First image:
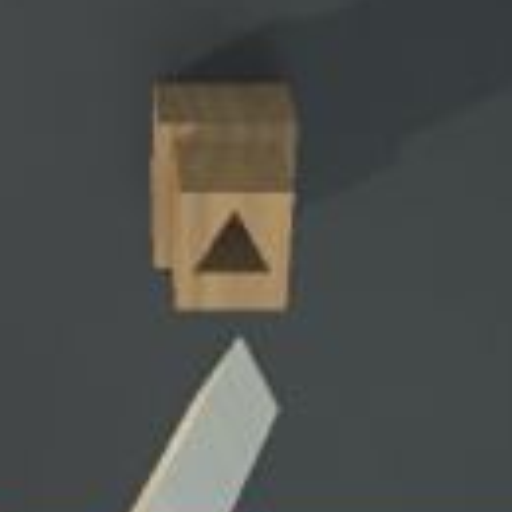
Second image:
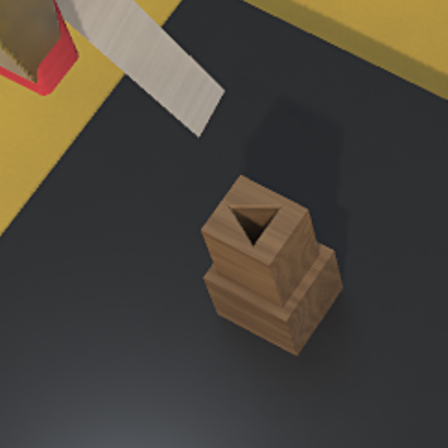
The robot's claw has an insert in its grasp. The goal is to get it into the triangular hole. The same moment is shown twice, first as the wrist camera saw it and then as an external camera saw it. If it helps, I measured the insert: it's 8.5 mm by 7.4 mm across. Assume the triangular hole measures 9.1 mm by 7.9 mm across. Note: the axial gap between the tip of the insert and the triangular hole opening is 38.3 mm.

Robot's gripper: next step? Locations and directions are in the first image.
Tilt the insert's back end 16° right and 4° away from the camera, pivoting on its tip. Move the insert 2 mm right and 2 mm away from the camera. Then push it straight in.
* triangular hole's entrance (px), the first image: (233, 252)
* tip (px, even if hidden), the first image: (238, 379)
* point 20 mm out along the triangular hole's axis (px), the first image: (245, 323)
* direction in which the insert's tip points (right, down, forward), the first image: [0.28, -0.51, 0.81]
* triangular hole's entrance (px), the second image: (254, 219)
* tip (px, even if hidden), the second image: (199, 108)
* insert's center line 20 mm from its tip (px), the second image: (154, 66)
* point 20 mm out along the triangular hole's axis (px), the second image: (236, 162)
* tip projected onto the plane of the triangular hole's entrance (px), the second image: (238, 223)
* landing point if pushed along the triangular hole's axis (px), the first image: (217, 234)
